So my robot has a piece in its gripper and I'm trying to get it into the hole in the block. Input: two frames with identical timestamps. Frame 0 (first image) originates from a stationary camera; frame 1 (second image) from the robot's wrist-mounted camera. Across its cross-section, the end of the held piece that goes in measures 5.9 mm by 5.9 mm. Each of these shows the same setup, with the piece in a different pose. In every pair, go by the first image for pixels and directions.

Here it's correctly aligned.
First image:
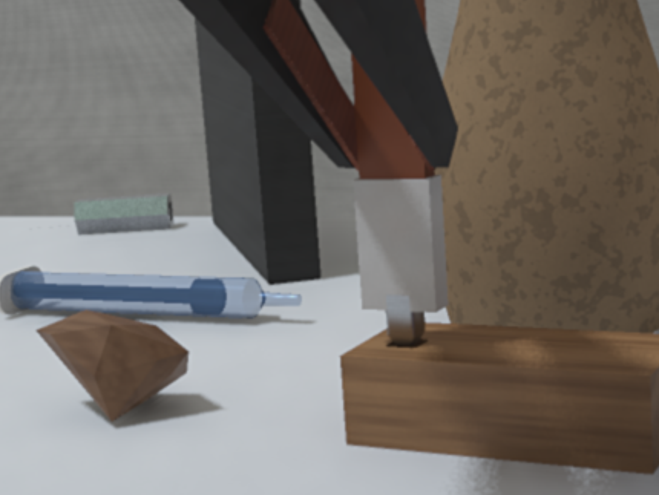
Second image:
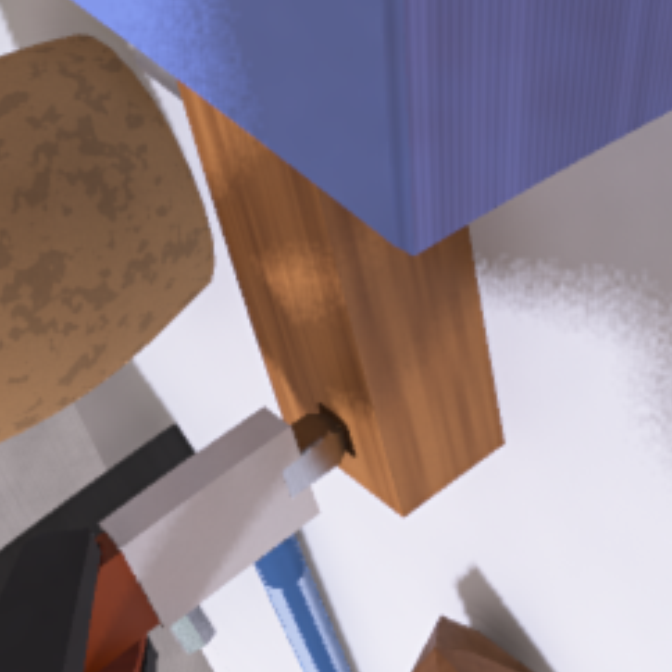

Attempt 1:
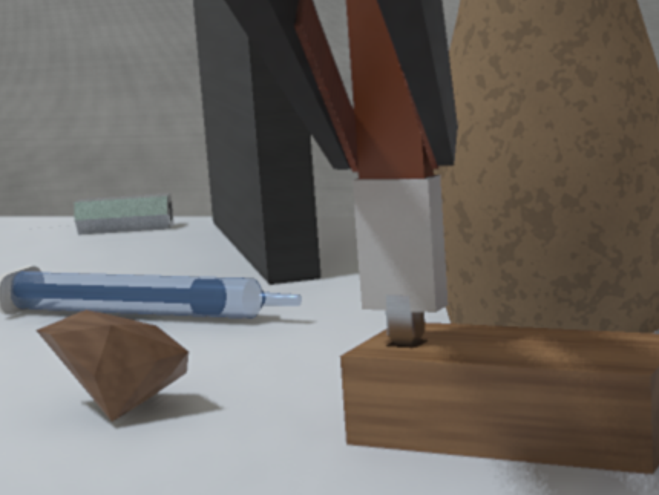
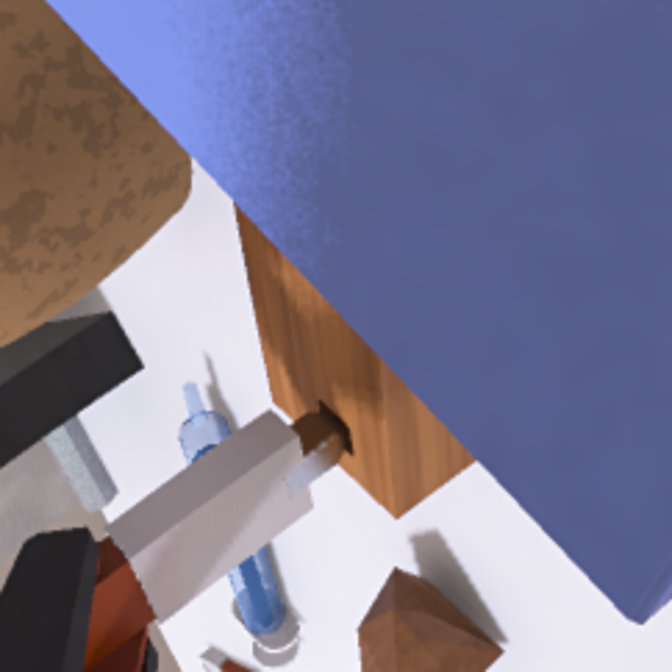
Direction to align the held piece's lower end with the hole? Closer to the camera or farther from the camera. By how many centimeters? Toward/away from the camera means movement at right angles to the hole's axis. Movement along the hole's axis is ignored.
Farther, 0.01 cm

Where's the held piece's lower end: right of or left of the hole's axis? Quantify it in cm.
0.00 cm

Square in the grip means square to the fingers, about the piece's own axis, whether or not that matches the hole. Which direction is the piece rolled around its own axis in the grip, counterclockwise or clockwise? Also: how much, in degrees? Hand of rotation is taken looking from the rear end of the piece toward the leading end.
Clockwise, 12°
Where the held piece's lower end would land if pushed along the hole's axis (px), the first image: (407, 343)

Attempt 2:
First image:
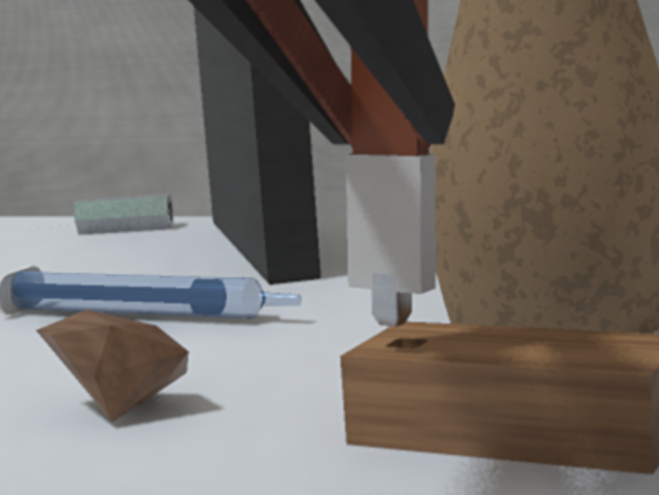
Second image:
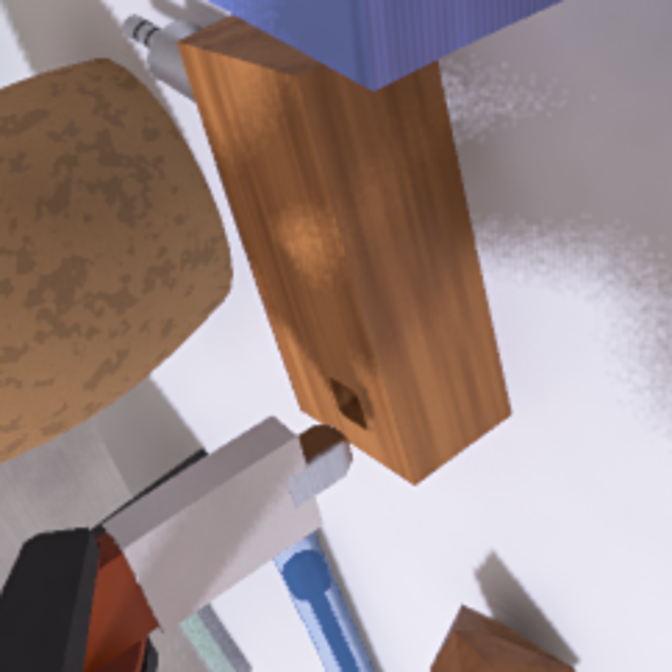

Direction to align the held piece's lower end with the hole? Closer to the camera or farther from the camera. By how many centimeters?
Farther, 0.49 cm

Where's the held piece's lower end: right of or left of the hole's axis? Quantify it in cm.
Left, 0.25 cm

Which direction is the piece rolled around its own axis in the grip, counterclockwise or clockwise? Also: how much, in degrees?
0°
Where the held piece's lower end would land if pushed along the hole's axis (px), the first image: (393, 350)
